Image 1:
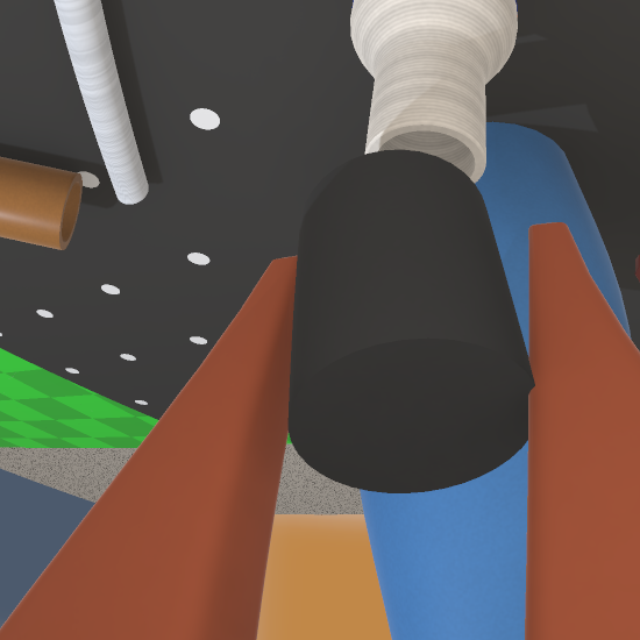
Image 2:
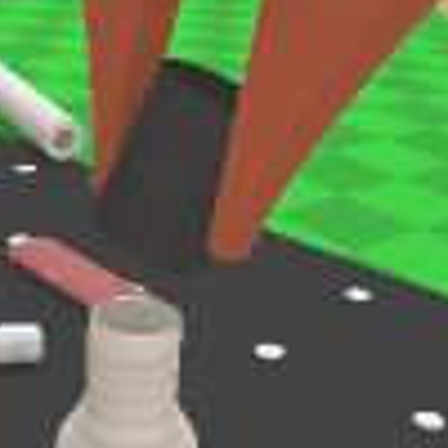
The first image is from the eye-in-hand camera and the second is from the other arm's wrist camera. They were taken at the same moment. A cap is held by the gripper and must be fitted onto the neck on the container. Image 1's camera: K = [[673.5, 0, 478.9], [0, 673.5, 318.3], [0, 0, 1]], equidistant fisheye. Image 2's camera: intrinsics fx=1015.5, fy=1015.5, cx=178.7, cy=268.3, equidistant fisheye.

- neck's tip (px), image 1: [425, 164]
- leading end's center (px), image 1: [394, 230]
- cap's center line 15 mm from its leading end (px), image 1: [403, 316]
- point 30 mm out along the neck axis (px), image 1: [415, 373]
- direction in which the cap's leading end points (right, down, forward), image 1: [-0.15, -0.69, 0.70]
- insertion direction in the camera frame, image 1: [0.00, -0.90, 0.44]
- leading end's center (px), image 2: [150, 238]
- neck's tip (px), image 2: [135, 315]
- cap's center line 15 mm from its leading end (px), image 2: [187, 164]
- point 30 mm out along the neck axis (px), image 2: [146, 152]
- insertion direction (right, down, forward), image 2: [-0.08, 0.90, 0.43]
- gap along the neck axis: 13.0 mm
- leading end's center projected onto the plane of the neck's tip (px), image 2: [145, 304]
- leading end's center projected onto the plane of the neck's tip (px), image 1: [400, 148]
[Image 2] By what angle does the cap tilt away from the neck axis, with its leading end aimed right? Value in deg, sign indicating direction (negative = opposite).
-21.0
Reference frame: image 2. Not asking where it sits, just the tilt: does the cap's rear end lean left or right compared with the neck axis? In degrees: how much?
21.0° right
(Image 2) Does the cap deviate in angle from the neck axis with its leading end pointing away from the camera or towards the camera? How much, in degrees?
1.0° towards
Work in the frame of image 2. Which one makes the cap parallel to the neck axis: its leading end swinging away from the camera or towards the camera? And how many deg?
1.0° away
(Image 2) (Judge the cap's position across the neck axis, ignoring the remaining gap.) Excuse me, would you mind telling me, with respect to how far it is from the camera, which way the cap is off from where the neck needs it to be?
Too far from the camera
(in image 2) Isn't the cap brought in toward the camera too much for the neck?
No
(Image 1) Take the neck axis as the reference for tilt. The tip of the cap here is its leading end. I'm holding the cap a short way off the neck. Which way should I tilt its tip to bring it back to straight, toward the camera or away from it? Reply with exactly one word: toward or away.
toward
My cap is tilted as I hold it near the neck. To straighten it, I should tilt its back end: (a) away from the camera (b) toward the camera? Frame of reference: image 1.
a
